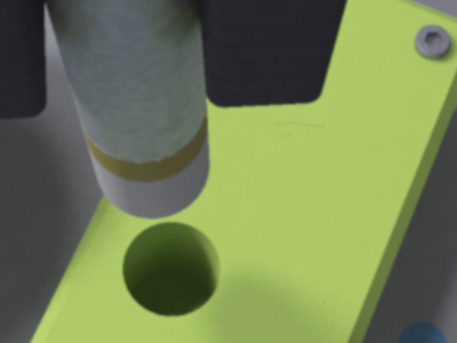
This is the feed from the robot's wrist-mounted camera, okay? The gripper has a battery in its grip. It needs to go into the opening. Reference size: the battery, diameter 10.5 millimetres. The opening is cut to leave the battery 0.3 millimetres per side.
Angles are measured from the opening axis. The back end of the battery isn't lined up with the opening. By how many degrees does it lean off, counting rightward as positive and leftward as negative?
-3.3°
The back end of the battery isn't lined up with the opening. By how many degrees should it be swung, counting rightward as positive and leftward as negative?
+3.3°
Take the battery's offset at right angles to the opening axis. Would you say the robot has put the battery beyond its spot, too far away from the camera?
Yes
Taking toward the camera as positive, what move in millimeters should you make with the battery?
1 mm
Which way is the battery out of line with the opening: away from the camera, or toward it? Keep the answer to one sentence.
It is out of line away from the camera.
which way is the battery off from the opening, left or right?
left
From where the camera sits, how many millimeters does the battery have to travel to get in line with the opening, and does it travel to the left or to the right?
2 mm, to the right
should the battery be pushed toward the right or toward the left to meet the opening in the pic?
toward the right
